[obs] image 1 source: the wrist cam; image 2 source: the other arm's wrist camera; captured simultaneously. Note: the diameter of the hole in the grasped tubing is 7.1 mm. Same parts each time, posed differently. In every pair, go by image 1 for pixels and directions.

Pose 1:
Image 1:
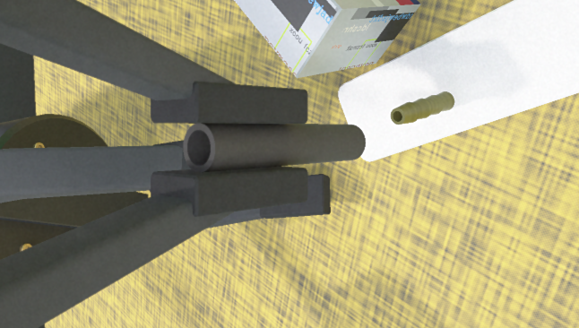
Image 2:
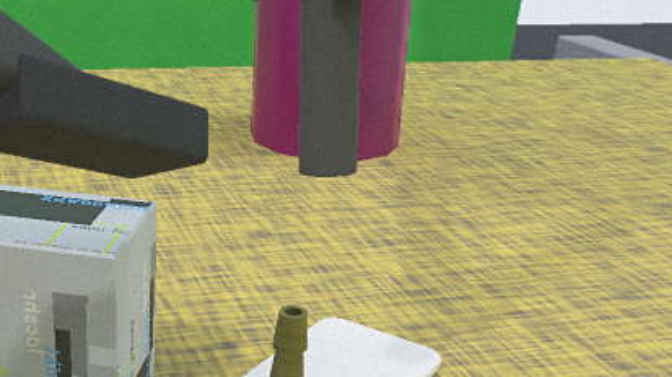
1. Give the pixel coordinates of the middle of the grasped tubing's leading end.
[351, 142]
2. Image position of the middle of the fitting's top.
[397, 116]
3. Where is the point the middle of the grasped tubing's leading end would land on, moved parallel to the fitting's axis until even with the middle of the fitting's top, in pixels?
[404, 123]

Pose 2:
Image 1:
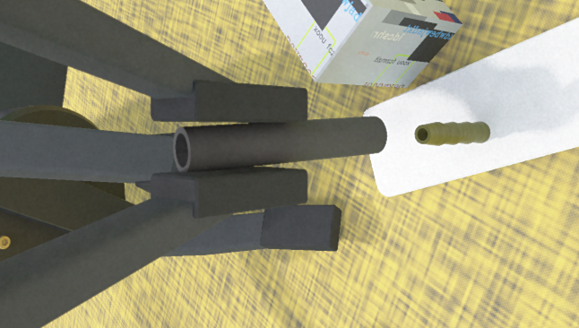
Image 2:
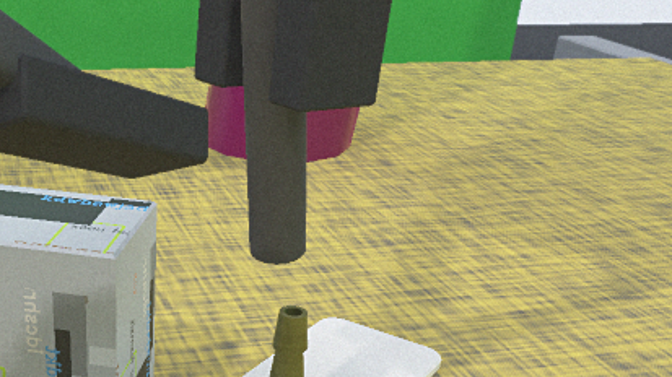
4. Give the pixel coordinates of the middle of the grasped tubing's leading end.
[375, 134]
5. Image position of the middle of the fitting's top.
[422, 134]
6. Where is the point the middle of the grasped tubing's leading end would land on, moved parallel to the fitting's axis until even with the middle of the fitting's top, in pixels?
[406, 133]

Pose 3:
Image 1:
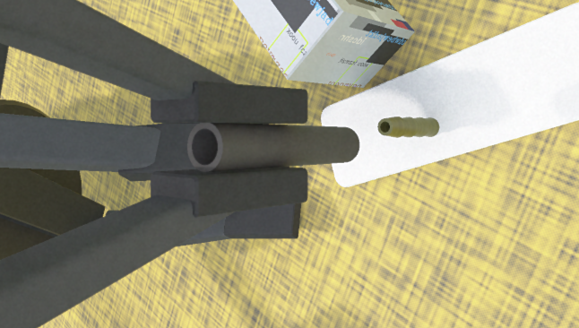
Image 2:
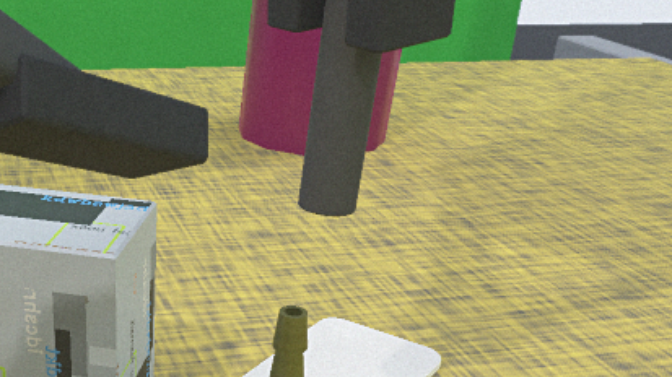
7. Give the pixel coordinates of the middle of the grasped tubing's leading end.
[344, 144]
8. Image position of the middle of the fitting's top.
[385, 127]
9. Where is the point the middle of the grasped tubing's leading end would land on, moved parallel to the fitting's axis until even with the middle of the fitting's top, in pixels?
[386, 143]

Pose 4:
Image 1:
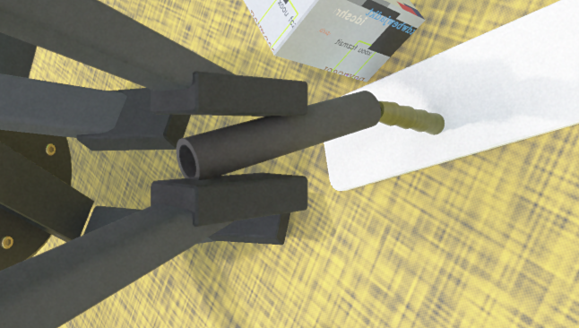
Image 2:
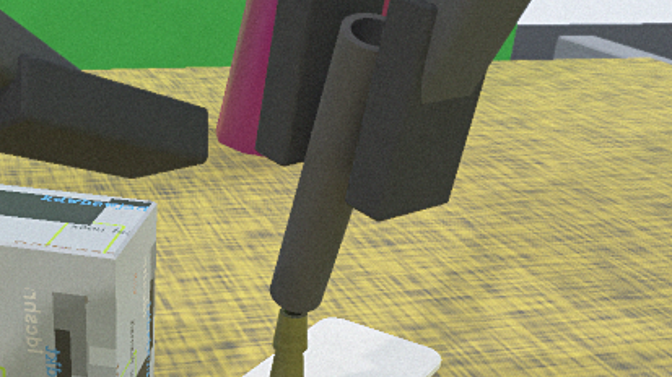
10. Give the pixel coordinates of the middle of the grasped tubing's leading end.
[367, 108]
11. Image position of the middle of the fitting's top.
[376, 110]
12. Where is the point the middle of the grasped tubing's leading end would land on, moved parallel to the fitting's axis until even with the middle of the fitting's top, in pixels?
[376, 110]

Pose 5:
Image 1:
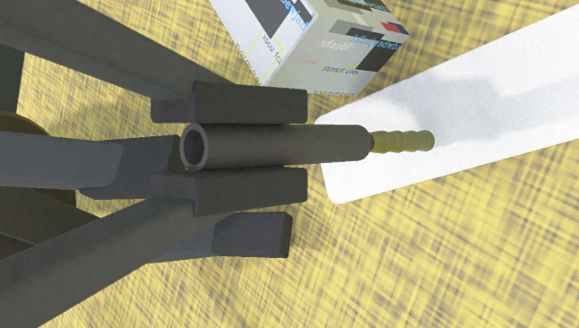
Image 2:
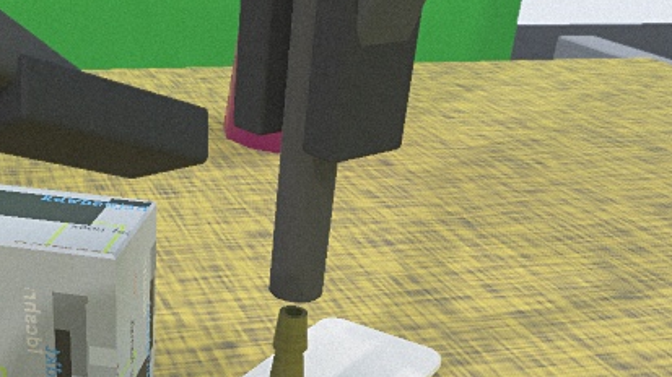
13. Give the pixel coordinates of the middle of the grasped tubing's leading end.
[357, 142]
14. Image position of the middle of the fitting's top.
[366, 142]
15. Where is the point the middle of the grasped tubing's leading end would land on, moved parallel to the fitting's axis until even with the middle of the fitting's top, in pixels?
[366, 142]
